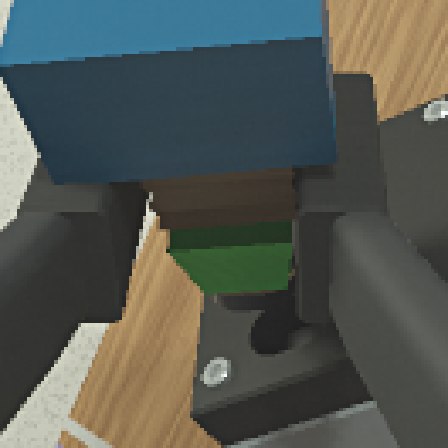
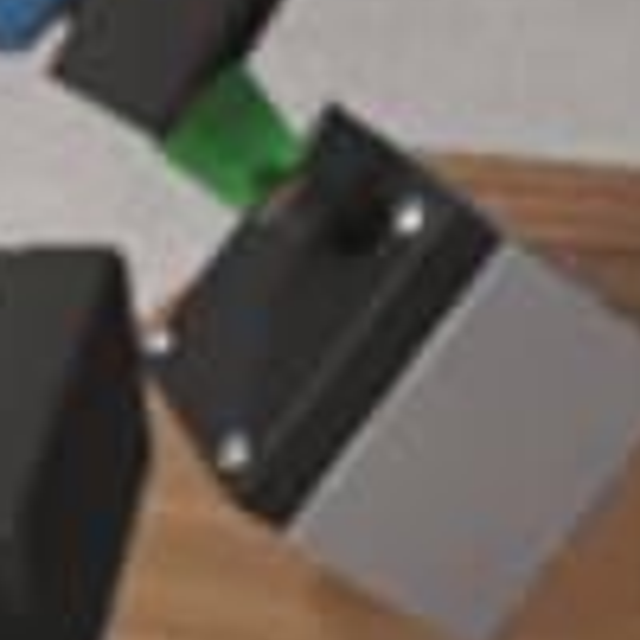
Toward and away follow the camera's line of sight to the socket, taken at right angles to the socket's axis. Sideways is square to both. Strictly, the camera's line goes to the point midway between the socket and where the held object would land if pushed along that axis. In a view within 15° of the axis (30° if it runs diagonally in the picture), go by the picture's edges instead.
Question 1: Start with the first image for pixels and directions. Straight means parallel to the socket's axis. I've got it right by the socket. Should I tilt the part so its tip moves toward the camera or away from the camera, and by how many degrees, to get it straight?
Tip toward the camera, 21°
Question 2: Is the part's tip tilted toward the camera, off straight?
No.
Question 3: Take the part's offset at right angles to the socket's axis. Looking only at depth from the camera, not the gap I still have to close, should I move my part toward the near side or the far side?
Toward the near side.
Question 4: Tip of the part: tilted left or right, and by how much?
Left by 14°
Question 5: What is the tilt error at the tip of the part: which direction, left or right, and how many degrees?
Left, 14°
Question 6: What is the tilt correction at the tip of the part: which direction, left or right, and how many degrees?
Right, 14°
